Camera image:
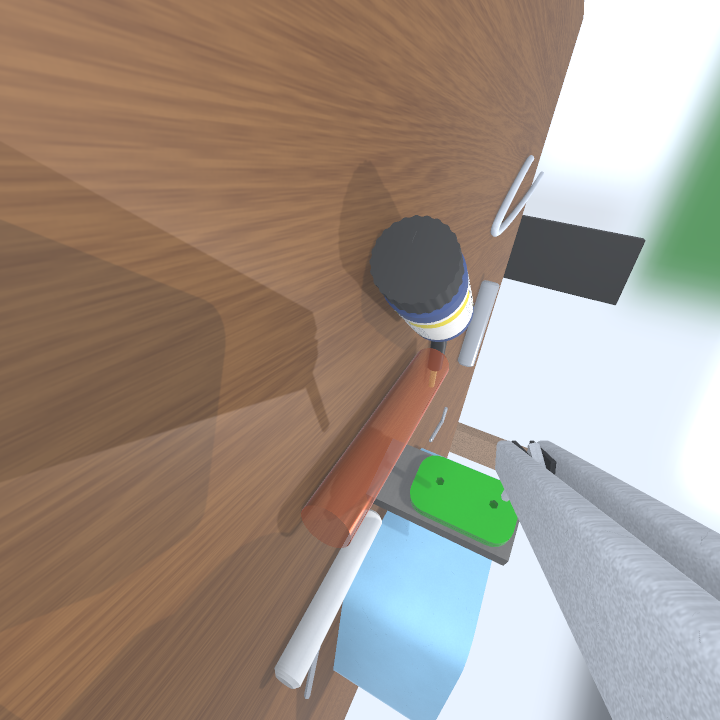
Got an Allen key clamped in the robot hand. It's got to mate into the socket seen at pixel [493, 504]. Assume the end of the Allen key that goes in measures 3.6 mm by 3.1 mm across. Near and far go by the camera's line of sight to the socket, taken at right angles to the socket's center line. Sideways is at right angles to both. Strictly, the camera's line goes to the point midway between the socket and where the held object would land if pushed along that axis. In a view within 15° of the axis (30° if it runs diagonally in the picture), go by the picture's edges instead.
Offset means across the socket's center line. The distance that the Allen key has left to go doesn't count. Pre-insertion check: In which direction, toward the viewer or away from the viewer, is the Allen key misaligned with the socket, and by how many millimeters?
Toward the viewer, 9.3 mm
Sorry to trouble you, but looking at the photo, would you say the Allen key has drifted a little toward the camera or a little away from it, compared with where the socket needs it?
toward
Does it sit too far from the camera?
No.
